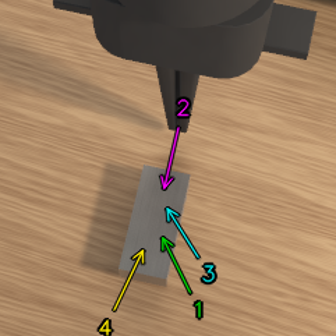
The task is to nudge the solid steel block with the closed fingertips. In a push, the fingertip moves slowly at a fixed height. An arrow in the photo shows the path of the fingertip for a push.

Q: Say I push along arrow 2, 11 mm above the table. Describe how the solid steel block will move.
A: It slides along with almost no turn.

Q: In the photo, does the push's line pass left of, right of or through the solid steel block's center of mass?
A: Through it

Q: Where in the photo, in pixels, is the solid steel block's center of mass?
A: (155, 226)

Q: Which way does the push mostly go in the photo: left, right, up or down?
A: down

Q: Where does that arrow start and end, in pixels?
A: From (178, 127) to (164, 188)
